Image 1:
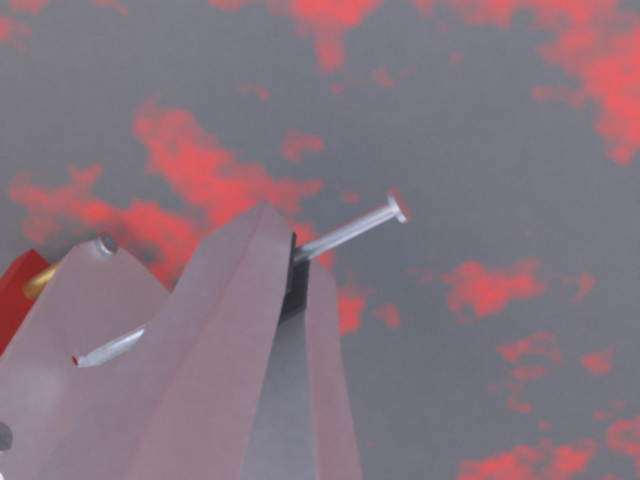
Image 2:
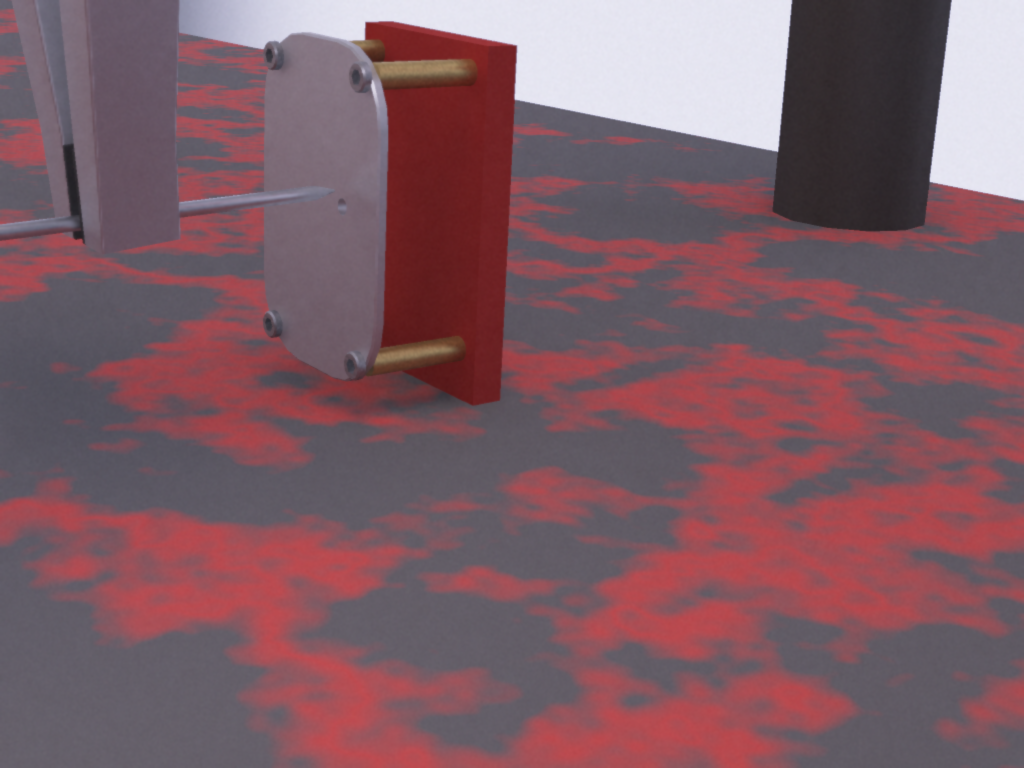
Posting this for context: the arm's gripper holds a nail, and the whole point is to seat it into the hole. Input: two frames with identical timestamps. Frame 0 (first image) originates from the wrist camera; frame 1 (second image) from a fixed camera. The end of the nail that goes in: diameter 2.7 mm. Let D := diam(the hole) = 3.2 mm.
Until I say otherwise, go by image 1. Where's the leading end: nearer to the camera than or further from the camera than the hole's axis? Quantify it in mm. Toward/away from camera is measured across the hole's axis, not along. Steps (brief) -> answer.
Image 1: leading end at (78, 366), hole at (78, 359)
Image 2: leading end at (334, 190), hole at (342, 206)
Let g be the gap along the axis, d the offset away from image 1's camera, and s the offset downward in image 1
s ≈ 1.2 mm
In image 1 it looks -0.7 mm out along the axis: 0.74 g + 0.67 d = -0.7
In image 2 it looks -3.1 mm across the axis (down is positive): 0.77 d - 0.64 s = -3.1
Solving: g = 1.8 mm, d = -3.0 mm
Answer: 3.0 mm nearer
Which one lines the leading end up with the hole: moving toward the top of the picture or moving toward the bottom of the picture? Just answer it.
Up
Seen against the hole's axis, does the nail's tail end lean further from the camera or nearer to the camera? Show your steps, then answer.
Leading end at (78, 366)
50 mm back along its center line: (303, 252)
If it were straight, that would be at (293, 249)
The difference has a component of 8.2 px further from the camera
At about 2.63 px/mm, that's 8.2 / 2.63 = 3.1 mm
Its tail end leans asin(3.1 / 50) = 4° that way, so its leading end points nearer to the camera
Answer: Further
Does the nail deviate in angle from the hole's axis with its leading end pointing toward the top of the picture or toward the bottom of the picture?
Up
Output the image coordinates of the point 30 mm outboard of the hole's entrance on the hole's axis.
(196, 293)
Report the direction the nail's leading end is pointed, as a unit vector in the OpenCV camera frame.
[-0.84, 0.43, 0.34]
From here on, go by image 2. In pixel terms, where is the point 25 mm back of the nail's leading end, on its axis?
(210, 206)
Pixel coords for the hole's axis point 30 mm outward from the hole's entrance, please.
(197, 221)
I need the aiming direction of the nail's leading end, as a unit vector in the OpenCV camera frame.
[0.83, -0.18, 0.53]
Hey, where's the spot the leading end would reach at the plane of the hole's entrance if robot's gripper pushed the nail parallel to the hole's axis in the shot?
(343, 189)
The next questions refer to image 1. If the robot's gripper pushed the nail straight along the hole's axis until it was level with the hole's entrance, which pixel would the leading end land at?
(71, 370)
